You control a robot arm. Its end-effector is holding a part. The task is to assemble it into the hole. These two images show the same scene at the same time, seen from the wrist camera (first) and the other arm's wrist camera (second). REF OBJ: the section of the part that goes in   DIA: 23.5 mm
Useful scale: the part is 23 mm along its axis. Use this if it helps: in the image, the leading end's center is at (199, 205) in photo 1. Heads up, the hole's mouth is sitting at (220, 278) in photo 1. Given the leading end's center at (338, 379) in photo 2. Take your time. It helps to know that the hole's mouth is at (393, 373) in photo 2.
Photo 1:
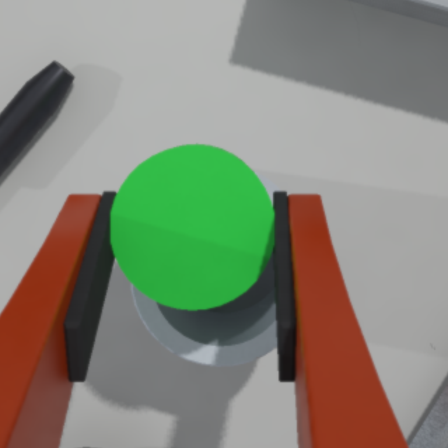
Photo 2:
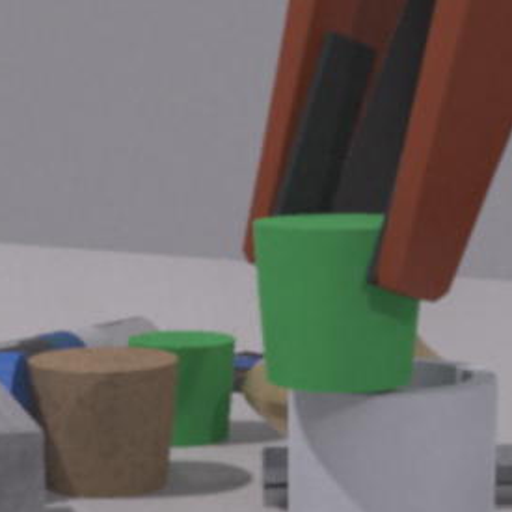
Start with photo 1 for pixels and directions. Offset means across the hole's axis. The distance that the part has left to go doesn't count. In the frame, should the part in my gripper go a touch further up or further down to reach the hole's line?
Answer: down
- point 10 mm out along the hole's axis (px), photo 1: (219, 291)
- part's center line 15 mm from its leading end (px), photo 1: (195, 219)
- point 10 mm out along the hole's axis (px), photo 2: (394, 308)
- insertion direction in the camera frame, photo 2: [0.01, 0.97, 0.23]
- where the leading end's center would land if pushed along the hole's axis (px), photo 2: (338, 386)
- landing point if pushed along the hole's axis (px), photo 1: (199, 205)
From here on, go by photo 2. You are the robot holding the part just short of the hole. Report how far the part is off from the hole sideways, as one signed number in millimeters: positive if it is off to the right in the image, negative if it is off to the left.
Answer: -8 mm
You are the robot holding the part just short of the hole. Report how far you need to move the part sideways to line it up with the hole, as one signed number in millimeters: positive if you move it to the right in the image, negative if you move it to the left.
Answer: +8 mm
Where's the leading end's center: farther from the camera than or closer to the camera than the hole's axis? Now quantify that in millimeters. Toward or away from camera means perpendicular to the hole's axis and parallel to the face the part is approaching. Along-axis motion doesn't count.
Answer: 11 mm closer
